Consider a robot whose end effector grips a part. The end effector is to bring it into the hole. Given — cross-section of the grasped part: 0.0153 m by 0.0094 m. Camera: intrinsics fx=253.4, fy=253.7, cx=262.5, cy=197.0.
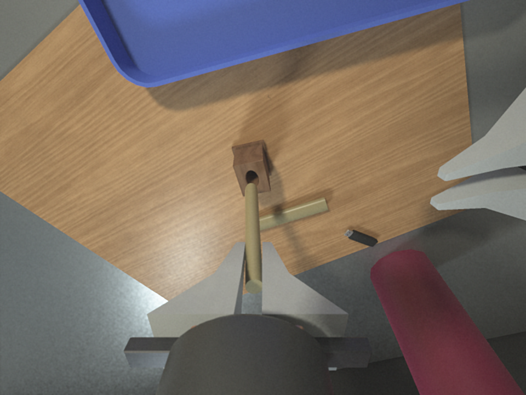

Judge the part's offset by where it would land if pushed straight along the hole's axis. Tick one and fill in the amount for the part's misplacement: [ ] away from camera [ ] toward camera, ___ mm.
Away from camera, 2.6 mm

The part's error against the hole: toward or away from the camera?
Away

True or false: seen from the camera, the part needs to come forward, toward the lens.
True

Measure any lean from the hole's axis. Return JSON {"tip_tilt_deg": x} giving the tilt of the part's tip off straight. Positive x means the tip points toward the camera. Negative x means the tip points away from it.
{"tip_tilt_deg": 7}

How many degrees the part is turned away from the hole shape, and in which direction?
13° clockwise

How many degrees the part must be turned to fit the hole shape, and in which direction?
13° counterclockwise
